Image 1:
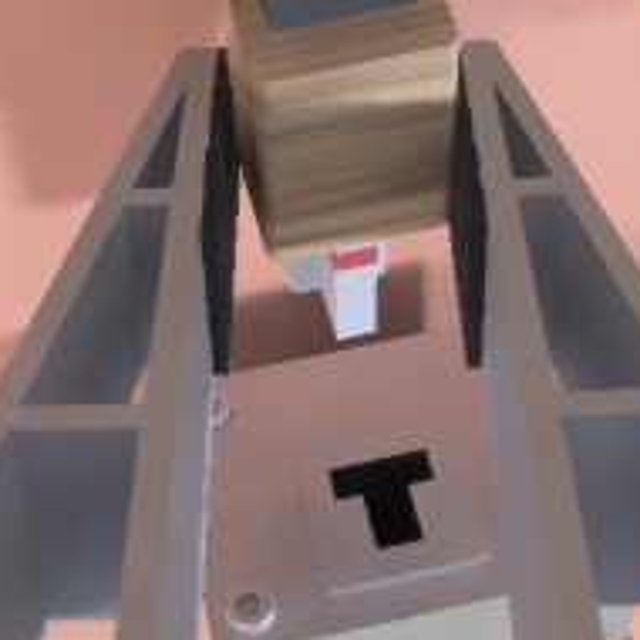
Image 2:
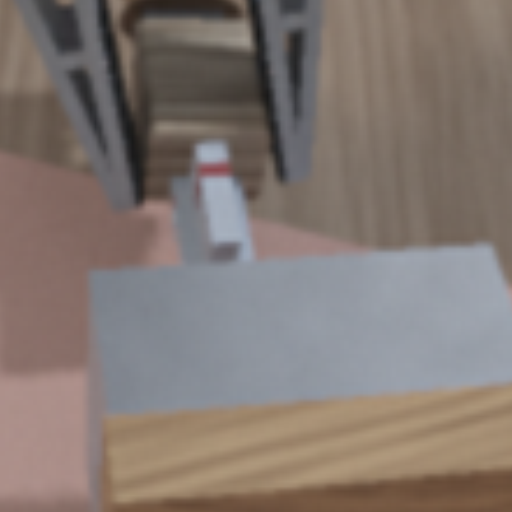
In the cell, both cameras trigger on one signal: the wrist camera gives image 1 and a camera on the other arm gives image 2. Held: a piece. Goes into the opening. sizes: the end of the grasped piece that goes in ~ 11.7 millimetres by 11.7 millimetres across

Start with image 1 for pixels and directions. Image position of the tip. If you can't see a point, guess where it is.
[343, 298]

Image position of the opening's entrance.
[388, 501]

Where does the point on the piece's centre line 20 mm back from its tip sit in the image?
[341, 193]

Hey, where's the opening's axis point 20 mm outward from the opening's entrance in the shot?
[384, 416]

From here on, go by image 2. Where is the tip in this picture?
[222, 266]

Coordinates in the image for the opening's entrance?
[267, 325]

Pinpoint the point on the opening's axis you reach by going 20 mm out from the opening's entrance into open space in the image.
[244, 223]

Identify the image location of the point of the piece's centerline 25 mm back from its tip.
[204, 152]

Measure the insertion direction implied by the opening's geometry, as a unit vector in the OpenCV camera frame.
[0.09, 0.73, -0.68]

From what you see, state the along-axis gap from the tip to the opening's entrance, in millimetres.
24.6

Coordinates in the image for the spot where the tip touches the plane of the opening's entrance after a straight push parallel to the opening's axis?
[248, 389]

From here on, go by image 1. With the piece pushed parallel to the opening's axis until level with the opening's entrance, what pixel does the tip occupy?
[353, 411]

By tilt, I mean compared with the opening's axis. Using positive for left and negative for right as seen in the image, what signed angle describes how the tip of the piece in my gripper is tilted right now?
2°

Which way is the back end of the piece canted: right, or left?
It's canted right.

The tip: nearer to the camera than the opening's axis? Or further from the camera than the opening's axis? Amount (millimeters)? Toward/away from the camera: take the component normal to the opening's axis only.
14.1 mm further

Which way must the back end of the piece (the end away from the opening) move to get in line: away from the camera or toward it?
Away from the camera

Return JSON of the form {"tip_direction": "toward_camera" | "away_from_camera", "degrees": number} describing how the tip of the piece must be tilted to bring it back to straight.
{"tip_direction": "toward_camera", "degrees": 2}

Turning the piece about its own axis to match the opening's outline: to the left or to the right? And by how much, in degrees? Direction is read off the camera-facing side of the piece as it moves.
2 degrees left

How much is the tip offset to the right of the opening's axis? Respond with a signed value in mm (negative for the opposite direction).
-3.8

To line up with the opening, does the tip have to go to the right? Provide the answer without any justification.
Yes

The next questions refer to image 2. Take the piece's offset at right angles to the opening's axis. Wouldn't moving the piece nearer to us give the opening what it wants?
Yes

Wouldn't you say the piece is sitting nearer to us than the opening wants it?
No
